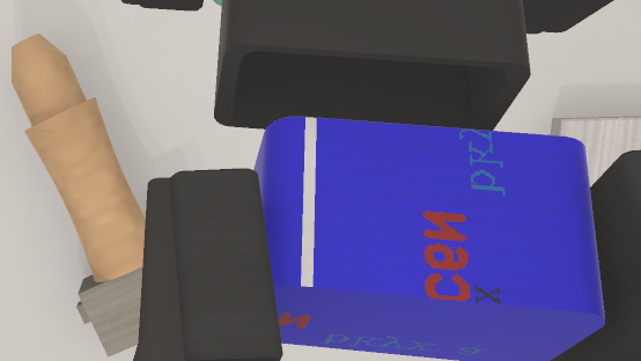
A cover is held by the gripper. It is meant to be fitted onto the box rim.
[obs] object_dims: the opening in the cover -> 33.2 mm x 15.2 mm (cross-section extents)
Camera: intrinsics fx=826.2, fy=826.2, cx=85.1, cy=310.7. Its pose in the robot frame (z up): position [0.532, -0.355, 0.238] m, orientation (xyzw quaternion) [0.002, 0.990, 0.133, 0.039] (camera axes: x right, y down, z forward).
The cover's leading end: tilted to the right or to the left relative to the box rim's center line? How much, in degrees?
Right, 0.5°

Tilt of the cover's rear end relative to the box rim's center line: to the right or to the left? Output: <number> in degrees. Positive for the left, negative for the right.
+0.5

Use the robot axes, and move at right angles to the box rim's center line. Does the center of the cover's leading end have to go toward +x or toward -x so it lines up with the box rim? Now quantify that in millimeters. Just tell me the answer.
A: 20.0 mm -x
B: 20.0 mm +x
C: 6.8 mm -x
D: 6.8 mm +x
D

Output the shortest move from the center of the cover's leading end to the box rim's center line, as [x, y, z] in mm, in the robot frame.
[6.8, -4.9, 5.1]

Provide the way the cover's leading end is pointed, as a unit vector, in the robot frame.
[-0.09, -0.80, -0.60]

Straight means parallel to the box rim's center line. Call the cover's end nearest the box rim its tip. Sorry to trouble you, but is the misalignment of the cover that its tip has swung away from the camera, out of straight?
No

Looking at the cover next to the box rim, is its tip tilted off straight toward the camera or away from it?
Its tip is tilted off toward the camera.

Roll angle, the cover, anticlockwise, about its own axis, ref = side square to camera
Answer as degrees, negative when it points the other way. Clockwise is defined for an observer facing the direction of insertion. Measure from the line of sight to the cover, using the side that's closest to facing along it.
-18.0

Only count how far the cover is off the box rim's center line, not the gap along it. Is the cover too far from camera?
Yes

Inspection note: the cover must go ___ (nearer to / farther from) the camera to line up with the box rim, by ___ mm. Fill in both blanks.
Nearer to, 8.6 mm

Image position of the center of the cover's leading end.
(405, 166)

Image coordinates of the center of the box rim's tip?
(361, 97)

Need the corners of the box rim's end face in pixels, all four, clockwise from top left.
(226, 43), (538, 64), (482, 146), (211, 125)

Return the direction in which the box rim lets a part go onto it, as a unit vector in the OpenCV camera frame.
[0.12, -0.91, 0.39]

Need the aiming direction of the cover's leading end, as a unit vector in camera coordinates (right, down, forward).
[0.12, -0.93, 0.36]

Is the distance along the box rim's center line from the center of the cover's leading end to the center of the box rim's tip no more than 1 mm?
No

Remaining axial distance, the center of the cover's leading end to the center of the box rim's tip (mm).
4.1 mm

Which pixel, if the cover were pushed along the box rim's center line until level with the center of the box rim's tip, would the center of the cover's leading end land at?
(404, 137)
